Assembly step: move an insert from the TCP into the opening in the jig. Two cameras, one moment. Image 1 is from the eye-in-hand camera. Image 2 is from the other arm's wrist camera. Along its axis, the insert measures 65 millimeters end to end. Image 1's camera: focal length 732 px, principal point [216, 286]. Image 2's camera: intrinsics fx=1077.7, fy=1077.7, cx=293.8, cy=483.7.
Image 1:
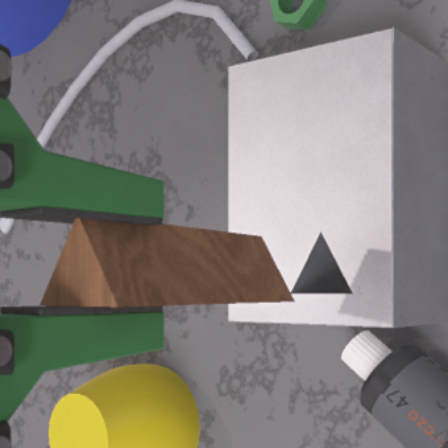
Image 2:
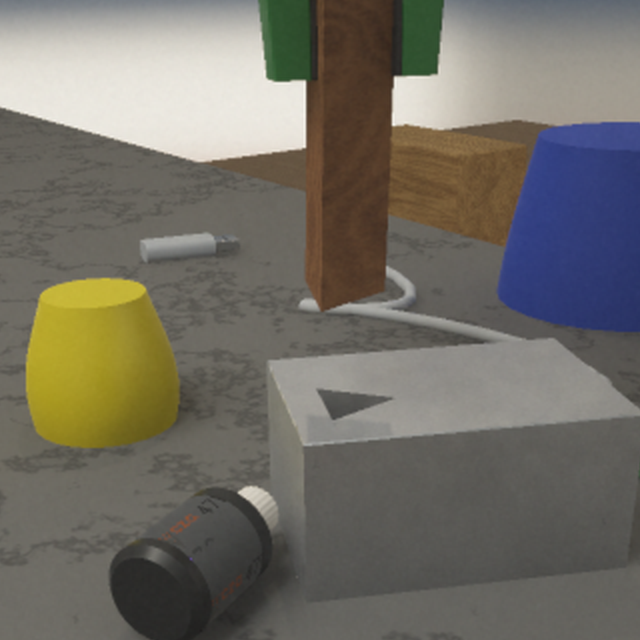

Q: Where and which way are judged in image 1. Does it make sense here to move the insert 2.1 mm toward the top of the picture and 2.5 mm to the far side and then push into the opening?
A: No. That move goes the wrong way. Swing the insert's tail end 5 degrees to the far side, pivoting on its tip. Move the insert 2.1 mm toward the top of the picture and 2.5 mm to the near side. Then push it straight in.
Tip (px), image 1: [261, 279]
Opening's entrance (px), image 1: [320, 273]
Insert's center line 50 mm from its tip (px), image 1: [132, 276]
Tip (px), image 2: [337, 294]
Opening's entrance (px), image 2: [348, 402]
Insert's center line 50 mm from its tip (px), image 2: [341, 53]
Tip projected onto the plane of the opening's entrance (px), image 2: [337, 398]
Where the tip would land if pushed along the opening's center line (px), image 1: [312, 280]
